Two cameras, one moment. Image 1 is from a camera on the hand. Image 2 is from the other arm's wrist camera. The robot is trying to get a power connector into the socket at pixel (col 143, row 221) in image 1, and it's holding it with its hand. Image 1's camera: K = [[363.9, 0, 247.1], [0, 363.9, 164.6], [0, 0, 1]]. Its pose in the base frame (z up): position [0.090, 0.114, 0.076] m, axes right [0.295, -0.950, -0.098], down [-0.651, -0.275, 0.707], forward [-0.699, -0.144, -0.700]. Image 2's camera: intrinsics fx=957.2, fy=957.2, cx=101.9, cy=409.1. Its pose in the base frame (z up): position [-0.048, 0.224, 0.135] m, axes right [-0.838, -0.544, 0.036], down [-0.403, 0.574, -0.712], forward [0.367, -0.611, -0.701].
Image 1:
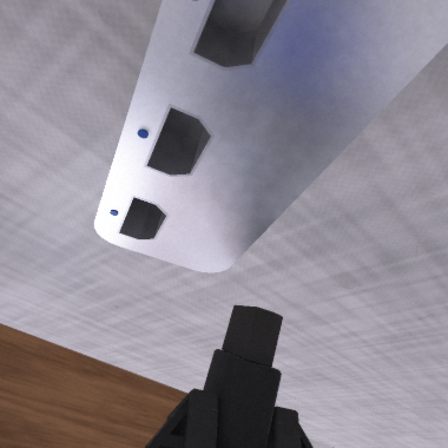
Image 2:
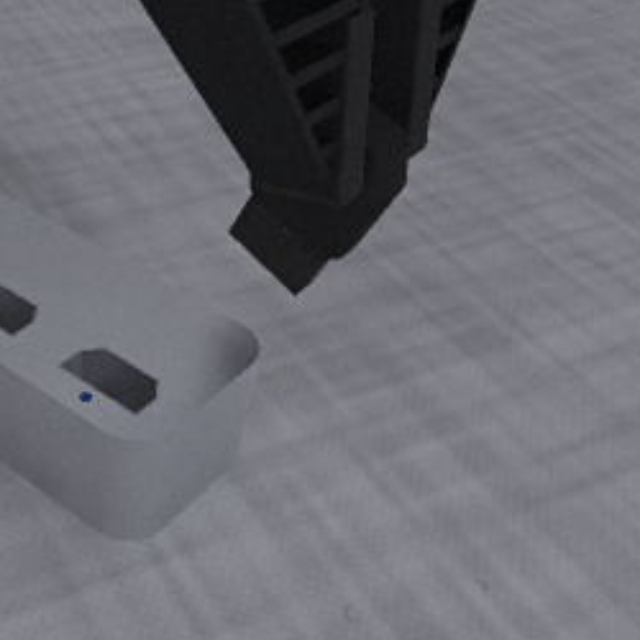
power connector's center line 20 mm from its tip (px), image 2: (327, 178)
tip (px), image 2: (274, 254)
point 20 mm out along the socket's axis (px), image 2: (119, 281)
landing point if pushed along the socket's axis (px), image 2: (265, 298)
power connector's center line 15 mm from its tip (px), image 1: (243, 374)
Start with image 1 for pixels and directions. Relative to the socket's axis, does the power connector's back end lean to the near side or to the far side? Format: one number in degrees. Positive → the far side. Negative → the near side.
20
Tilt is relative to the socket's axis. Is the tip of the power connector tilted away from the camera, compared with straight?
No
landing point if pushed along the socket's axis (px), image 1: (261, 275)
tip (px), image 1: (259, 310)
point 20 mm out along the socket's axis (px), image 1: (113, 301)
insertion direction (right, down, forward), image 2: [-0.04, 0.71, 0.70]
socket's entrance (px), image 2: (114, 377)
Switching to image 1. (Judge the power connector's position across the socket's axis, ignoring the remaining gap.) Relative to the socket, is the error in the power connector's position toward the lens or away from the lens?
Away from the lens
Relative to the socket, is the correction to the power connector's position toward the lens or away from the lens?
Toward the lens
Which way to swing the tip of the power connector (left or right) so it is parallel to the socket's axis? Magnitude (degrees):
7 degrees left
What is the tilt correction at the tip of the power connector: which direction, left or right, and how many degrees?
Left, 7°
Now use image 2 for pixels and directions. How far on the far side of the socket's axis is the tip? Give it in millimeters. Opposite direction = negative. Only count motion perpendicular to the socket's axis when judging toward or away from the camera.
26.7
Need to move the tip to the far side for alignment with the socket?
no
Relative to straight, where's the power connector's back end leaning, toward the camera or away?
It's leaning toward the camera.
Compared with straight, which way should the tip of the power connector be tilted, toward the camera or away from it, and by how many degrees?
Toward the camera, 13°
